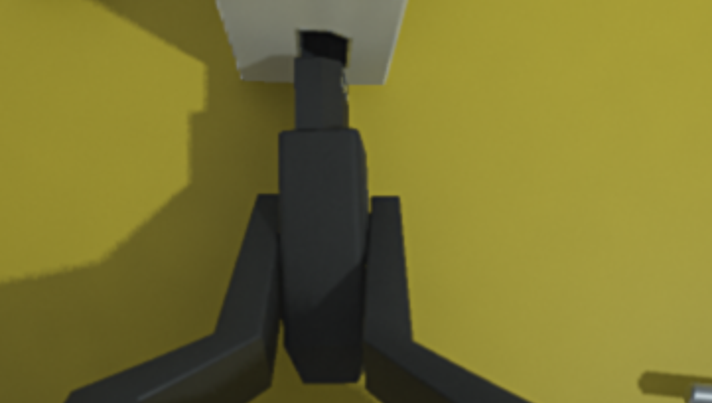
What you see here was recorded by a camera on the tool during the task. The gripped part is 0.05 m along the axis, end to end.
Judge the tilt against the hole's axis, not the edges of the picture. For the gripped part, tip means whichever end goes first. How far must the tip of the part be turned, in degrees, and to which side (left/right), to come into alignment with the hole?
3 degrees, right
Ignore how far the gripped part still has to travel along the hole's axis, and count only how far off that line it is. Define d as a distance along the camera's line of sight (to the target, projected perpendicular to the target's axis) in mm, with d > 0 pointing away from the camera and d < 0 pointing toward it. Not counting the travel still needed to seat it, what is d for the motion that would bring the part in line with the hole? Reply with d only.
-7
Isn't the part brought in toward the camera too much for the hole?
No
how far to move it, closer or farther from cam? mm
closer, 7 mm
